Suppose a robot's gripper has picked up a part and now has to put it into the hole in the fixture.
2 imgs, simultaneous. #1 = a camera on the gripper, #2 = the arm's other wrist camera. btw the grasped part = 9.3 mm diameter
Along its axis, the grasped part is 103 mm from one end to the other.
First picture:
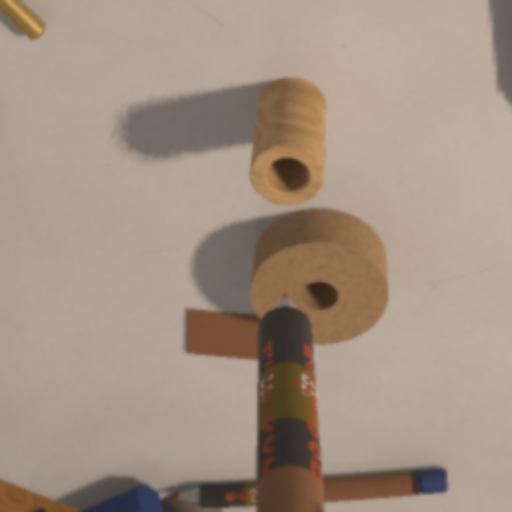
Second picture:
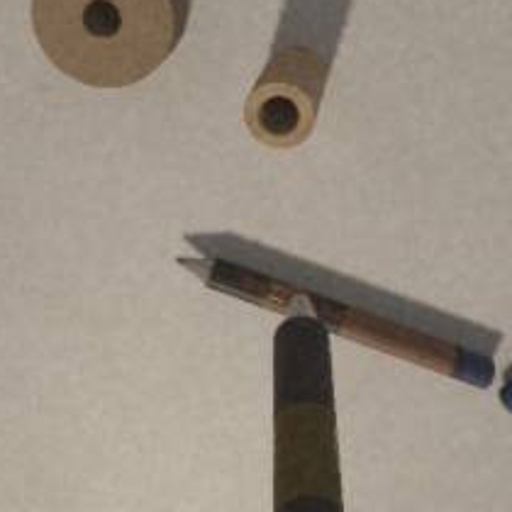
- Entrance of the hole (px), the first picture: (287, 176)
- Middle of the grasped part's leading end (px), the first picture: (284, 295)
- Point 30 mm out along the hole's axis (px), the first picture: (281, 255)
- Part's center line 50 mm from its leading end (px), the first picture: (289, 471)
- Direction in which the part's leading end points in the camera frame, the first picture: [-0.07, -0.33, 0.94]
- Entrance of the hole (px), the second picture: (279, 115)
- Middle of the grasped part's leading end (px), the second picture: (299, 289)
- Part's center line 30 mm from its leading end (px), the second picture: (305, 432)
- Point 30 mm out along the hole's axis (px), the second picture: (258, 165)
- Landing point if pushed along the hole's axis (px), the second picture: (328, 153)
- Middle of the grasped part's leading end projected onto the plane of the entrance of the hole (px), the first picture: (295, 121)
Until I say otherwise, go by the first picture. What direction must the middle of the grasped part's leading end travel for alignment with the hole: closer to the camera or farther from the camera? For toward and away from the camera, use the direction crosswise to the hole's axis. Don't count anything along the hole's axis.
Farther
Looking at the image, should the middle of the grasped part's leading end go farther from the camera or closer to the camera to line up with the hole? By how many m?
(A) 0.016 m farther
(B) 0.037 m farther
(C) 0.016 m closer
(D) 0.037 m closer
A
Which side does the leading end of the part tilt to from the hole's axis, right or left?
Left
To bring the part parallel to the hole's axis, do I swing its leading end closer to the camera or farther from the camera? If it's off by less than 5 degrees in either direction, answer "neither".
Closer
